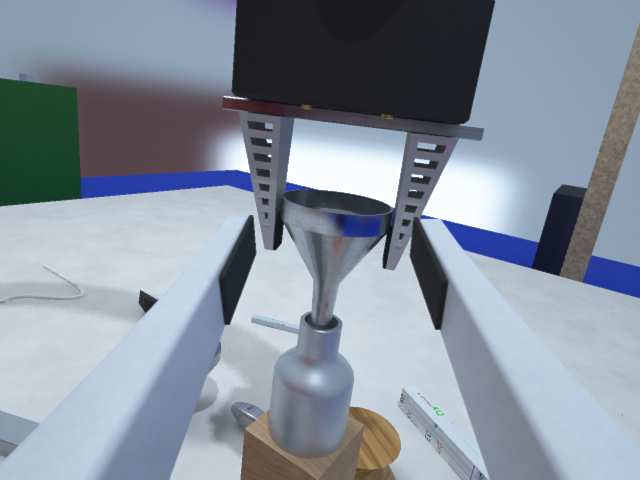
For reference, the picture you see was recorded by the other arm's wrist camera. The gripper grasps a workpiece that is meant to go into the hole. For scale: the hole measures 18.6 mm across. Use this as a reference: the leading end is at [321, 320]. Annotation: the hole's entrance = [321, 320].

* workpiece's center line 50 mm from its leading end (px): [333, 231]
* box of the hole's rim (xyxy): [304, 312, 338, 329]
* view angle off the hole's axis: 62 deg
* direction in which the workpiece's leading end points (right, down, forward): [-0.12, 0.95, 0.28]
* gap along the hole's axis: 0.15 cm
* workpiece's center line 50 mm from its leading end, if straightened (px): [333, 231]
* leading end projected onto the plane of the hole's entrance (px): [320, 322]
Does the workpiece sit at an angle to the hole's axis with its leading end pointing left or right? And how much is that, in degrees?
0 deg
